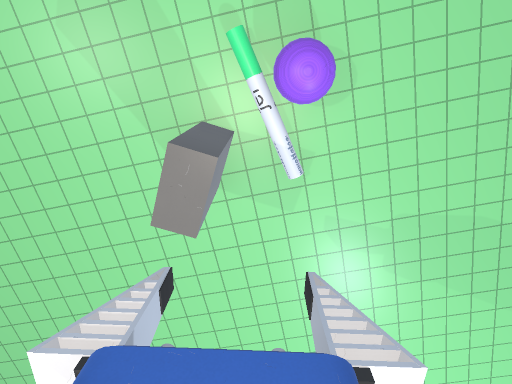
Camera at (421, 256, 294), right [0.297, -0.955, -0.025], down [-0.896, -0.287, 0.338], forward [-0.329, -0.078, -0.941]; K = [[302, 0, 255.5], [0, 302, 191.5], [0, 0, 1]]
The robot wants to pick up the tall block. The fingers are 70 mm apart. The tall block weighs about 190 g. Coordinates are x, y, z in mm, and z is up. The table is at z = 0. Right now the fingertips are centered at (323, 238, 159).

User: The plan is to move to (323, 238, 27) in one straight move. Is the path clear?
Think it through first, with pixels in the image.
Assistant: Path of the gripper's tip: (238, 280) to (249, 194)
Height above the table: 159 mm to 27 mm
After 49 mm, a finger hits the tall block at (193, 237).
Answer: No

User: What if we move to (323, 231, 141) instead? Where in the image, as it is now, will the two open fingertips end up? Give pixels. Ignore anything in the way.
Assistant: (193, 263) and (312, 267)

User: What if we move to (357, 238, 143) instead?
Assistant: (194, 210) and (323, 214)
